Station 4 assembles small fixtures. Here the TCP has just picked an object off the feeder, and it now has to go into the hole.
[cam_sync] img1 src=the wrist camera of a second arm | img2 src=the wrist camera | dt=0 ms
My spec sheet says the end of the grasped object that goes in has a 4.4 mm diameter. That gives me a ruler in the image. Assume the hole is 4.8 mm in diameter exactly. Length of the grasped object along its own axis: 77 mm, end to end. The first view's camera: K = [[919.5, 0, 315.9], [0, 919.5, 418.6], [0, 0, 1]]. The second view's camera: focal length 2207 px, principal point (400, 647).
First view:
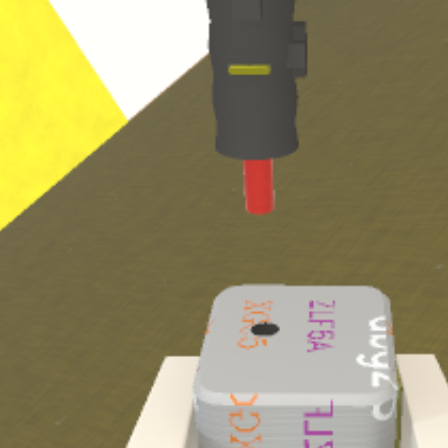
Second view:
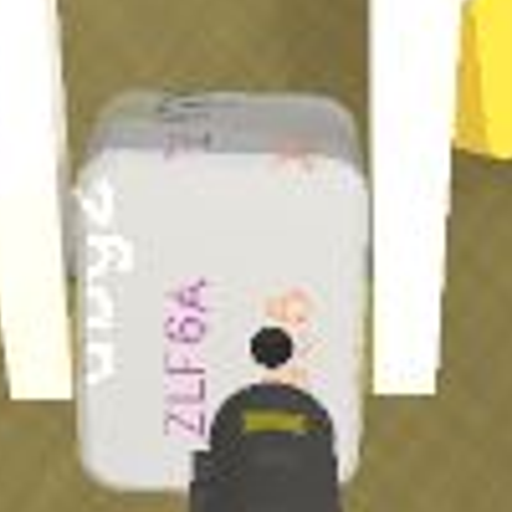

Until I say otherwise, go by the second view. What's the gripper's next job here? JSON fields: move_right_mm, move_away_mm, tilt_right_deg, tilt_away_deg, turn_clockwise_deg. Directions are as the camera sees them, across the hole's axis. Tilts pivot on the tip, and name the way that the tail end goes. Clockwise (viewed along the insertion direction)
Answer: {"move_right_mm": 0.0, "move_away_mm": -0.1, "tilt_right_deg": 0, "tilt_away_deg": 0, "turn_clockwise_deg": 0}
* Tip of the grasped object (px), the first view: (259, 208)
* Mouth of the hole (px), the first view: (265, 329)
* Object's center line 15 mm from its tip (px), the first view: (255, 110)
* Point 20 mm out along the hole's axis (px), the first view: (260, 215)
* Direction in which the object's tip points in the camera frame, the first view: [0.01, 0.82, 0.57]
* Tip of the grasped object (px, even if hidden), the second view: (272, 410)
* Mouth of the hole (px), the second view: (271, 347)
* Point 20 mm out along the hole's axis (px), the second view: (272, 406)
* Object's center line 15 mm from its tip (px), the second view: (272, 461)
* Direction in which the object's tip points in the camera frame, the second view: [-0.05, -0.42, 0.91]
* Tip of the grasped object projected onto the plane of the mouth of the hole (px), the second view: (271, 348)
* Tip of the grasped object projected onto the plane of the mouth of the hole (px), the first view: (265, 329)

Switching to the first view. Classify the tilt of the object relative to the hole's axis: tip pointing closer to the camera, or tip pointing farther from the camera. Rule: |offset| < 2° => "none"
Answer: none
